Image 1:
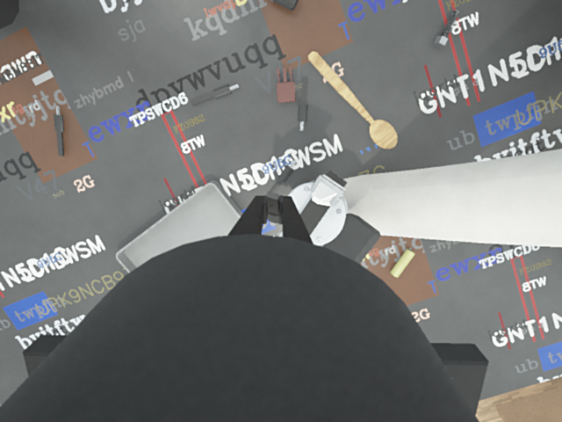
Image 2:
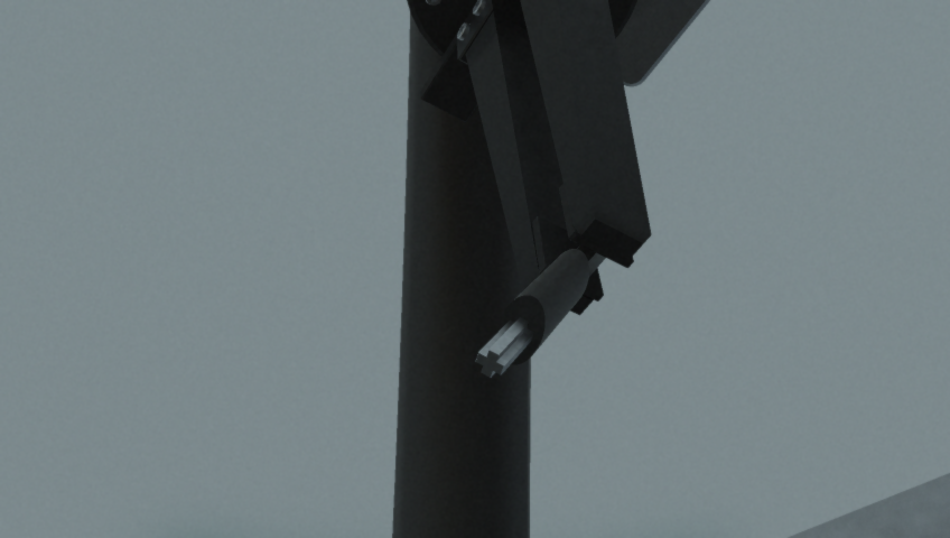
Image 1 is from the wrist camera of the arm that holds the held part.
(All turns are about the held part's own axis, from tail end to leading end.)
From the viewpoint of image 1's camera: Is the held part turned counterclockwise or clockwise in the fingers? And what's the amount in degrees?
17° clockwise

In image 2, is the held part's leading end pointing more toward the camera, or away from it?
Toward

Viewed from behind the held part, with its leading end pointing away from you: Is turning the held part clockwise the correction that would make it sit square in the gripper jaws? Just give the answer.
No
